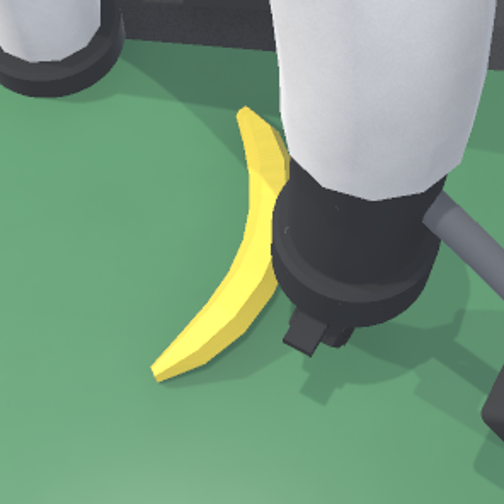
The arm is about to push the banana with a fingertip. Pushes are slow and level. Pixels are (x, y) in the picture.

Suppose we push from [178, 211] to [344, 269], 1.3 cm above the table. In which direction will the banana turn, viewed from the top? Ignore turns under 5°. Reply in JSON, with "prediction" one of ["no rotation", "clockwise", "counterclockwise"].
{"prediction": "clockwise"}
